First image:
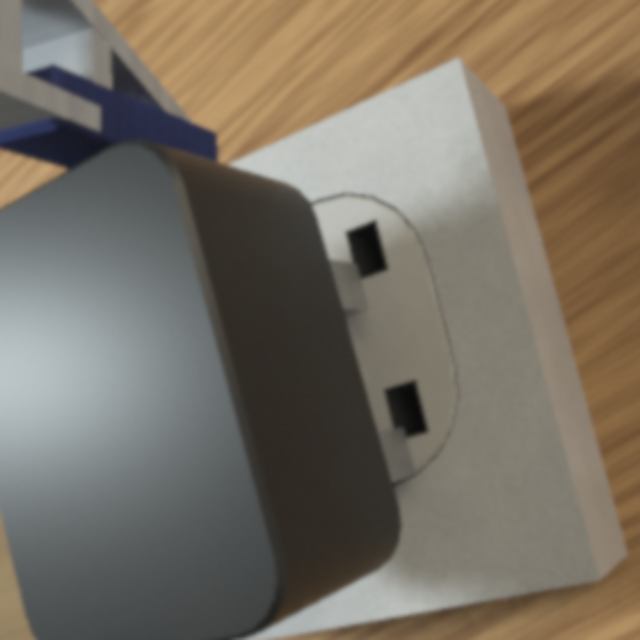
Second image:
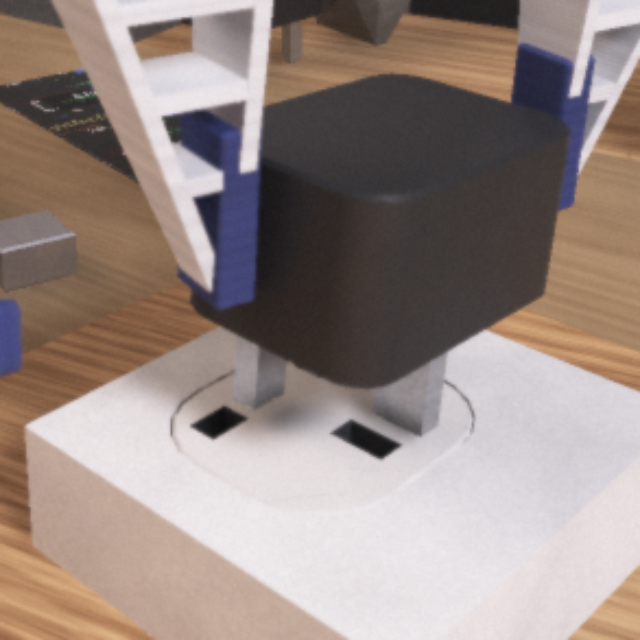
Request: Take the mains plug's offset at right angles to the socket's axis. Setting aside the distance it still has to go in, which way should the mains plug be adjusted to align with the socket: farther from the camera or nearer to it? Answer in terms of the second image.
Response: Nearer
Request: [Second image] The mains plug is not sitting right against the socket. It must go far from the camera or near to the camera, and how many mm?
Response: Near to the camera, by 2.9 mm.
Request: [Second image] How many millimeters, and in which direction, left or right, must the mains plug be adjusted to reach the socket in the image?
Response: 5.1 mm, left
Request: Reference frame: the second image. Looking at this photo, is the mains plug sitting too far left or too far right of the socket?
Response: It's sitting too far right.
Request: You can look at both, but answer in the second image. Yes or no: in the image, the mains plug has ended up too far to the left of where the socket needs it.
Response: No
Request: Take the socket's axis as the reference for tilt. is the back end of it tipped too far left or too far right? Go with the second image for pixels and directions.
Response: right
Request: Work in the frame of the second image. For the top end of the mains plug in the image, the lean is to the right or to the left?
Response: right
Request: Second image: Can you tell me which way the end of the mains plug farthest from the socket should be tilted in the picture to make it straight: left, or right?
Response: Left
